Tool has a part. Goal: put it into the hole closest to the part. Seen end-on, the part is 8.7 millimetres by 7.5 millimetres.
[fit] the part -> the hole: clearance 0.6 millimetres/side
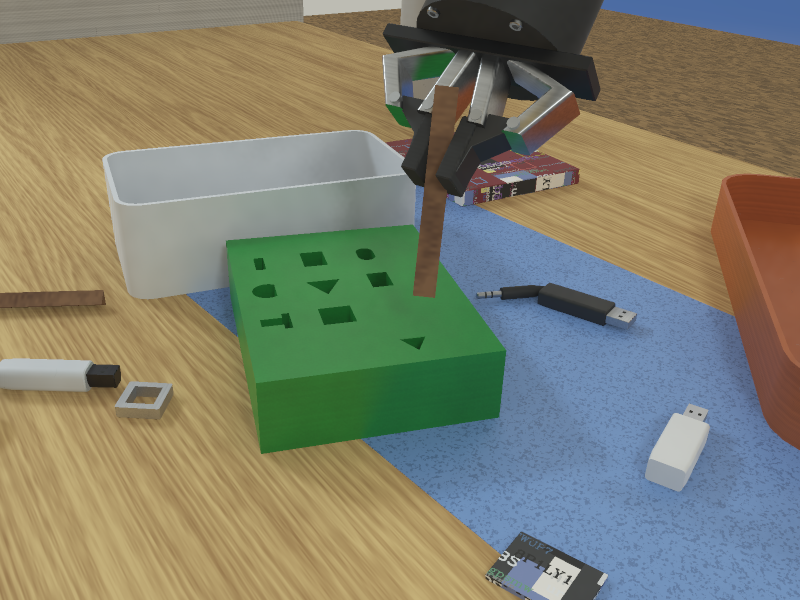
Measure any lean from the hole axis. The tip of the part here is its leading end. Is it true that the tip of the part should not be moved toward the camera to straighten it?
Yes

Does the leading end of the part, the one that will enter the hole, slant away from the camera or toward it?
toward

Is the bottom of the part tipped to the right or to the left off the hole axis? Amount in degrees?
Left, 4°

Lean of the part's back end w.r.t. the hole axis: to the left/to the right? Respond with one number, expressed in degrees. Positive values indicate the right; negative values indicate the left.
4

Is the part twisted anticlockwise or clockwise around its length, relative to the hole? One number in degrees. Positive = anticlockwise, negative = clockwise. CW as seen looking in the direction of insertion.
41

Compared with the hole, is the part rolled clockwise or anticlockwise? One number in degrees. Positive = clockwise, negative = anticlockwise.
-41
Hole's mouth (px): (414, 341)
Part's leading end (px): (423, 295)
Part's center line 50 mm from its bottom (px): (438, 166)
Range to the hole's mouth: 32.1 cm
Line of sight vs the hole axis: 59°
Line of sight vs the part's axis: 77°
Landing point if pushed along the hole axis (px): (421, 343)
